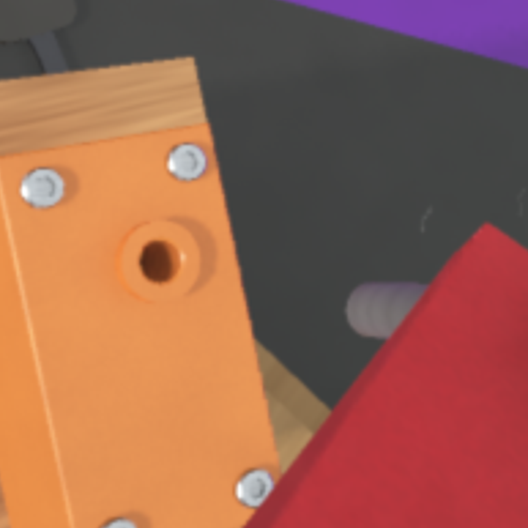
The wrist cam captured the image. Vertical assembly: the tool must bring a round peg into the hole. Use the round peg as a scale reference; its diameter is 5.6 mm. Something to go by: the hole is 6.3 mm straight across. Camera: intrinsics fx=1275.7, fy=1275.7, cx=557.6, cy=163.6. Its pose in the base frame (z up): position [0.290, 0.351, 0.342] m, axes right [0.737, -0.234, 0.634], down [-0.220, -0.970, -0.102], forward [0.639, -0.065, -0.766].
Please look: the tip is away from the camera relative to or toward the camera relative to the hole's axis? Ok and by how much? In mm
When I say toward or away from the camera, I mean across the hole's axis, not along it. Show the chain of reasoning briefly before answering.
Tip at (371, 309), hole at (161, 261)
Gap along the axis ≈ 67.3 mm
Pushed straight in, it lands at (129, 315)
Its miss has a component of 34.9 px toward the camera
Scale that way ≈ 6.69 px/mm
Offset = 34.9 / 6.69 = 5.2 mm
=> toward, 5.2 mm

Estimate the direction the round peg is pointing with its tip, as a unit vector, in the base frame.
[0.15, 0.00, -0.99]

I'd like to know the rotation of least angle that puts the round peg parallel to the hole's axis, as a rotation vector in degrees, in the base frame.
[0, 8, 0]

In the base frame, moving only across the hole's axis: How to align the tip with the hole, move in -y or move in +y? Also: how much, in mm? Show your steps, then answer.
Move down in the image ≈ -7.6 mm, along [-0.22, -0.98, 0.00]
Move away from the camera ≈ 5.2 mm, along [0.98, -0.22, 0.00]
y: -7.6 × -0.98 + 5.2 × -0.22 = 6.3 mm
=> +y, 6.3 mm

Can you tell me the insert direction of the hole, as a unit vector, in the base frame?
[0.00, 0.00, -1.00]

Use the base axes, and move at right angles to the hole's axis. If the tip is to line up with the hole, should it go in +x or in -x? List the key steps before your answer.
Move down in the image ≈ -7.6 mm, along [-0.22, -0.98, 0.00]
Move away from the camera ≈ 5.2 mm, along [0.98, -0.22, 0.00]
x: -7.6 × -0.22 + 5.2 × 0.98 = 6.8 mm
=> +x

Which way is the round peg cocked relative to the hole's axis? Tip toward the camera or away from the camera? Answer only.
away
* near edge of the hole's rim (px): (141, 262)
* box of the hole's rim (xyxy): [141, 240, 181, 282]
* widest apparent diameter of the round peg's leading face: 54 px
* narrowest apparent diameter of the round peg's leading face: 49 px
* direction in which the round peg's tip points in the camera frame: [-0.52, 0.07, 0.85]
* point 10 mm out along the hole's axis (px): (189, 258)
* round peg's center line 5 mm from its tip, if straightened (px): (397, 308)
